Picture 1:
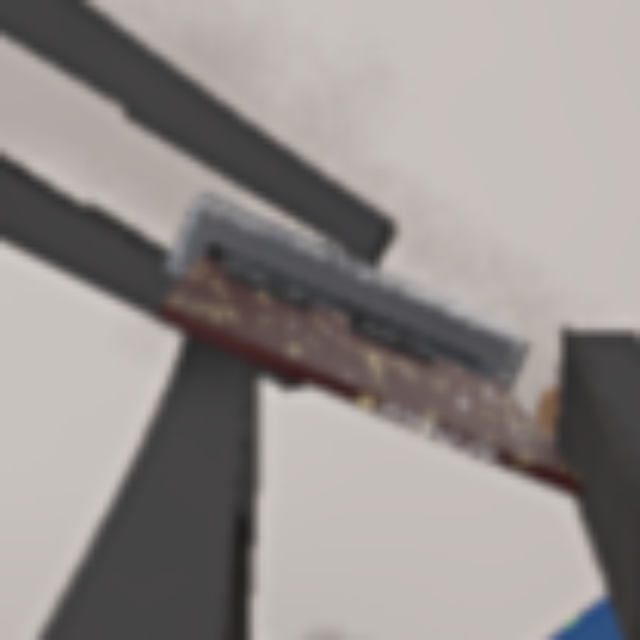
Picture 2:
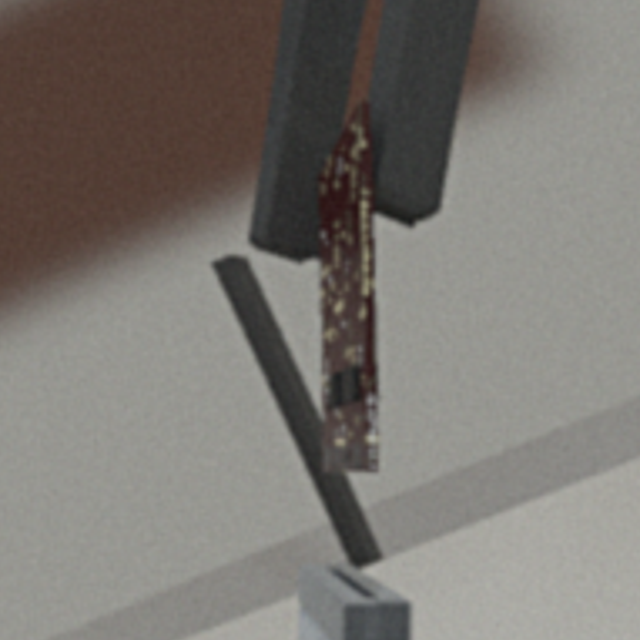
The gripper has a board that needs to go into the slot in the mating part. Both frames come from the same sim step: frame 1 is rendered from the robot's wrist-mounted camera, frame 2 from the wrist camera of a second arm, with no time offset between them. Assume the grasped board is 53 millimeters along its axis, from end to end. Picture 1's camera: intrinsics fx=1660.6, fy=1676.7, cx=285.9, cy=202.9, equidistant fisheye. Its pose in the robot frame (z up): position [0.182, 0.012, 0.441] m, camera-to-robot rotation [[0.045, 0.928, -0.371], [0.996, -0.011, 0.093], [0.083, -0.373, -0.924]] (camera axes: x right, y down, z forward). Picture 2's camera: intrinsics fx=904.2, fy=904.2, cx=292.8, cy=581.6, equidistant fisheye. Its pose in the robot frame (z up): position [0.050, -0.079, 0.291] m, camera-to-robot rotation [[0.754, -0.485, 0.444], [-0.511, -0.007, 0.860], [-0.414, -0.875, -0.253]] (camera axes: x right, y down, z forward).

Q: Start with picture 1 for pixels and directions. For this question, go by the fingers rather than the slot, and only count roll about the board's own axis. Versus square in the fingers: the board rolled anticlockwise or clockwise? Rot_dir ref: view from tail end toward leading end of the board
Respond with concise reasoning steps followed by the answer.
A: Across its leading end, its midline runs from [198, 260] to [502, 391]
Square in the fingers, that would run from [185, 325] to [516, 327]
So it's rolled about 23° clockwise
So: Clockwise

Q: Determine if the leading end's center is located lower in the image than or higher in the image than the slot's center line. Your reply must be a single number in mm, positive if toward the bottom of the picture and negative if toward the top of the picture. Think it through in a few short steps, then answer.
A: Leading end at [351, 327], slot at [348, 309]
Gap along the axis ≈ 16.9 mm
Pushed straight in, it lands at [347, 310]
Its miss has a component of 1.2 px toward the bottom of the picture
Scale that way ≈ 8.29 px/mm
Offset = 1.2 / 8.29 = 0.1 mm
So: 0.1

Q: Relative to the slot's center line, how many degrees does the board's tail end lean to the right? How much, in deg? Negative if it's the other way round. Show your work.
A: Leading end at [351, 327]
50 mm back along its center line: [372, 398]
If it were straight, that would be at [370, 399]
The difference has a component of 2.0 px to the right
At about 12.33 px/mm, that's 2.0 / 12.33 = 0.2 mm
Its tail end leans asin(0.2 / 50) = 0° that way
So: 0

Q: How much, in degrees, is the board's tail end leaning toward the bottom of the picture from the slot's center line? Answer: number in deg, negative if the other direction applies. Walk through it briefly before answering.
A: Leading end at [351, 327]
50 mm back along its center line: [372, 398]
If it were straight, that would be at [370, 399]
The difference has a component of 0.7 px toward the top of the picture
At about 12.28 px/mm, that's 0.7 / 12.28 = 0.1 mm
Its tail end leans asin(0.1 / 50) = 0° that way
So: 0
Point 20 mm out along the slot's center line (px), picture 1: [353, 328]
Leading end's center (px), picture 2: [347, 471]
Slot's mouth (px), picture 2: [347, 580]
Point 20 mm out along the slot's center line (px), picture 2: [346, 451]
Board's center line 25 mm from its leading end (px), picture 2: [344, 311]
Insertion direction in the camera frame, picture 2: [0.01, 0.99, 0.14]
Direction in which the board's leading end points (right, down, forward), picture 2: [0.02, 0.99, 0.13]
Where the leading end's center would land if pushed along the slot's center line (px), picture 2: [348, 580]
